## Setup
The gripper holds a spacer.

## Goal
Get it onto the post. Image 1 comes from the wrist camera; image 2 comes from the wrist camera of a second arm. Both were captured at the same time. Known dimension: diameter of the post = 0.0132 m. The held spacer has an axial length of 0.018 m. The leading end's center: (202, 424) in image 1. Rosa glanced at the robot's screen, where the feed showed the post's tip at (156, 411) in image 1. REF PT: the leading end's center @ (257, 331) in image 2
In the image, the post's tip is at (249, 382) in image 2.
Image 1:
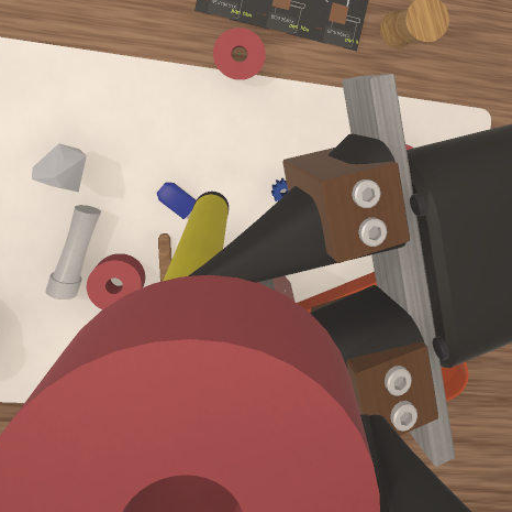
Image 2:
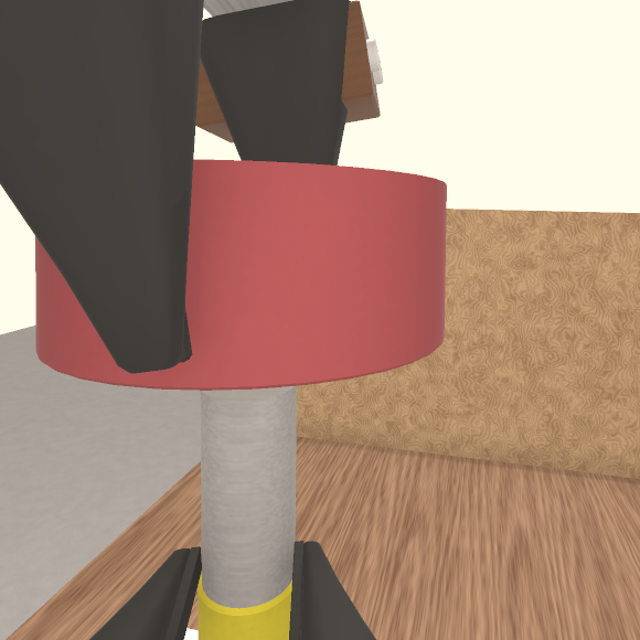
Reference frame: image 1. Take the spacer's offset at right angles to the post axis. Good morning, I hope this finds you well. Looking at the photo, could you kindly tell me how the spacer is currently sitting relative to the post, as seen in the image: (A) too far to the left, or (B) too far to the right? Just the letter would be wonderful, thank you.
B
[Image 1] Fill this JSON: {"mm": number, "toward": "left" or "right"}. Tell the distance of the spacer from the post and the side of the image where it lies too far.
{"mm": 7.3, "toward": "right"}
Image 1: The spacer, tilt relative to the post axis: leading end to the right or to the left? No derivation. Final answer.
right
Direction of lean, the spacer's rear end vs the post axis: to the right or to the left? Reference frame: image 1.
left
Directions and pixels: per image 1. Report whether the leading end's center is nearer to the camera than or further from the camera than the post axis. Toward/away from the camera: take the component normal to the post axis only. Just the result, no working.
nearer
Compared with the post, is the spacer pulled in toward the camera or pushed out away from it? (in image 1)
Pulled in
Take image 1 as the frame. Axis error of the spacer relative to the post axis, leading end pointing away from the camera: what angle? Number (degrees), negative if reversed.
-1
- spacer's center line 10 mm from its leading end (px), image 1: (192, 478)
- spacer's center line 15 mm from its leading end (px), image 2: (258, 209)
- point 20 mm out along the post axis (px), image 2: (249, 241)
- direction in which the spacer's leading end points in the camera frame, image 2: [-0.01, 1.00, 0.03]
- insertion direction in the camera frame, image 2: [-0.02, 1.00, 0.08]
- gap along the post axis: 9.6 mm
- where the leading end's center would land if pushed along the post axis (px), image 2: (257, 407)
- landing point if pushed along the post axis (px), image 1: (207, 385)
